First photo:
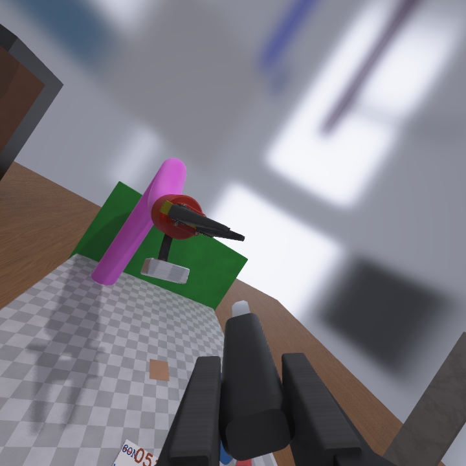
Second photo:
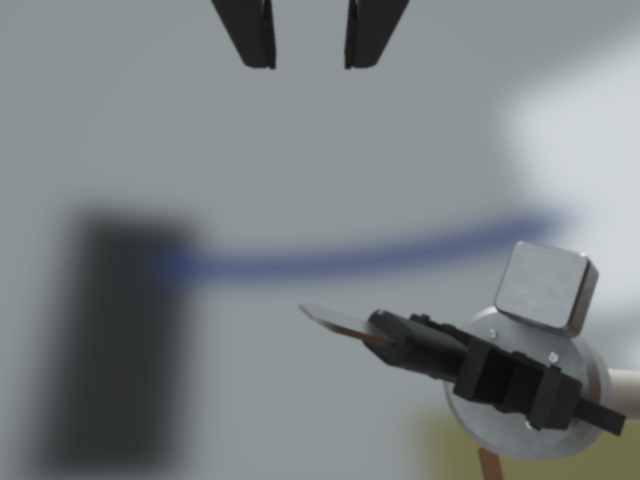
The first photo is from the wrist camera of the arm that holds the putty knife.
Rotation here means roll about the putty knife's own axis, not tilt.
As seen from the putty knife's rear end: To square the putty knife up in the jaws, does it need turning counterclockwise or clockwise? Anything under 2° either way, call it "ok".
clockwise
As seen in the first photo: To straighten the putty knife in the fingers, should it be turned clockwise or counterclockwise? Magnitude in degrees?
clockwise, 13°
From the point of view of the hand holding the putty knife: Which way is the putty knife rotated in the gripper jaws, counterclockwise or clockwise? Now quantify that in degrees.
counterclockwise, 13°
